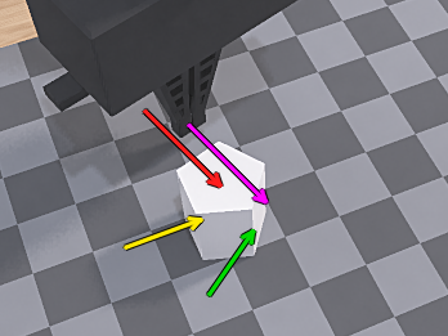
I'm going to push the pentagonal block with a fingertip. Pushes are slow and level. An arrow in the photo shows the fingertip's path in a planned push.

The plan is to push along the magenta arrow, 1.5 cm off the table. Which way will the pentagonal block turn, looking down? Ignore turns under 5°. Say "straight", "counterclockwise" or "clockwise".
clockwise
